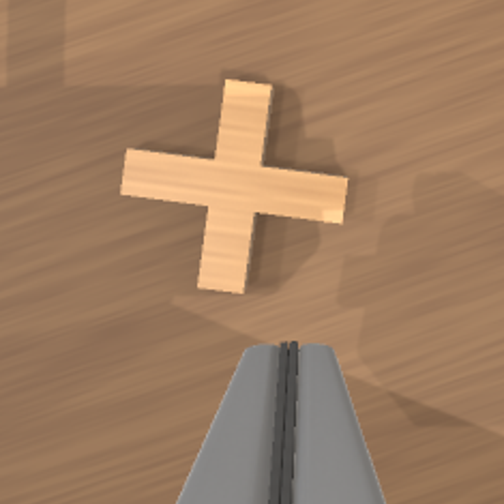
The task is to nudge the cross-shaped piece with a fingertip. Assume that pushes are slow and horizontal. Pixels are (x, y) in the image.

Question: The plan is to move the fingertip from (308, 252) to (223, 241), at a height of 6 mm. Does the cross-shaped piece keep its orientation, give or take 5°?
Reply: No.
